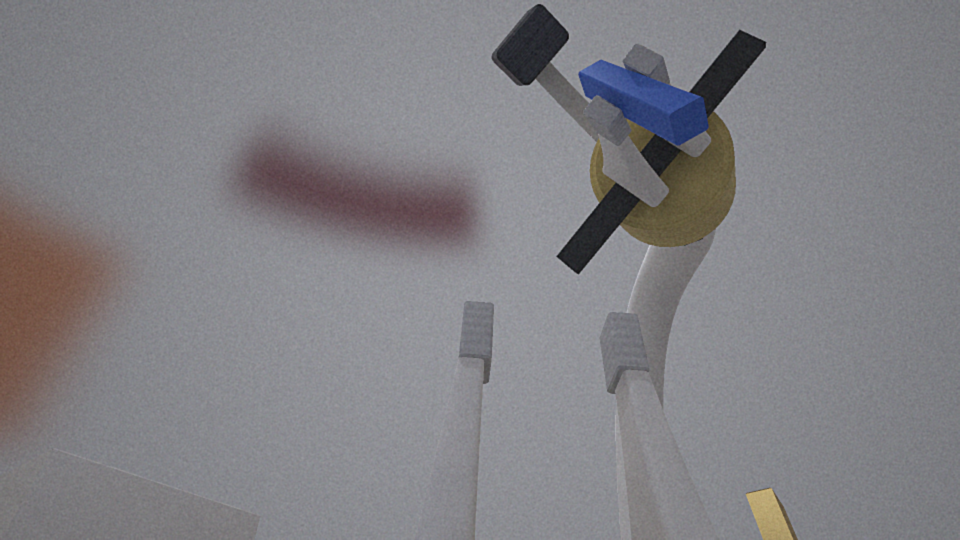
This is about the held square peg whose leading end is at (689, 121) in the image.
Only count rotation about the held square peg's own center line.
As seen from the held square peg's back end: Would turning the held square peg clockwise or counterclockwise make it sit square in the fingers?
Clockwise
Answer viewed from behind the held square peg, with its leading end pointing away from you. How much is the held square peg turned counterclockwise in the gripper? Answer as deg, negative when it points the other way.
24
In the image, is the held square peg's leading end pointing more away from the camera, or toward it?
Toward
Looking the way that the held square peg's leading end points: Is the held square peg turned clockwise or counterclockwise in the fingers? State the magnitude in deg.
Counterclockwise, 24°
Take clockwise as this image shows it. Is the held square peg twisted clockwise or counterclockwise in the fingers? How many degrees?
Clockwise, 24°
